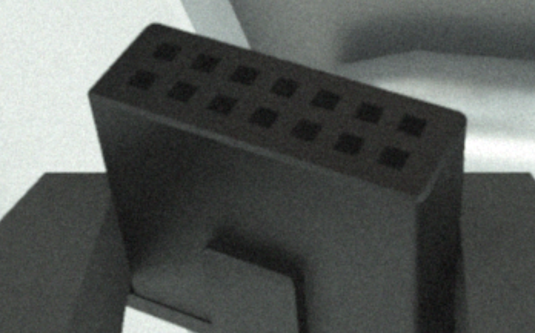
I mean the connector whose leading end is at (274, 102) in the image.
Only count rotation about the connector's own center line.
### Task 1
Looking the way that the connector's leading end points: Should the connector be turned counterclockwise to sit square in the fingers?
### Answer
no
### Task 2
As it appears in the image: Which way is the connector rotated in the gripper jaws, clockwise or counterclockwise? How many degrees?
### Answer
clockwise, 23 degrees
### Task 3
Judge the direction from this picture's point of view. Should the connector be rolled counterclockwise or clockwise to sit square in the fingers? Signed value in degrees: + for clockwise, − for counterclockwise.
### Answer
-23
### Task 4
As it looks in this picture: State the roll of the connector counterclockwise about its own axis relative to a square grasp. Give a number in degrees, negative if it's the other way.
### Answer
-23
